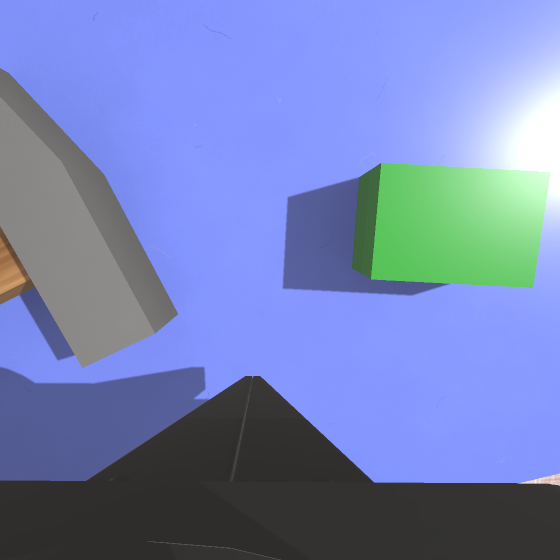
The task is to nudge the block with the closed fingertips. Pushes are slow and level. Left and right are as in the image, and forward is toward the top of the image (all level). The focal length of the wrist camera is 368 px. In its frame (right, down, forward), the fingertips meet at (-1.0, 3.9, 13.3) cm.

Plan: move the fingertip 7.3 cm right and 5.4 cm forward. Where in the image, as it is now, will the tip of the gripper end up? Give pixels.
(466, 238)

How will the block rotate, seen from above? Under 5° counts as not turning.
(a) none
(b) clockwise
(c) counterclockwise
a
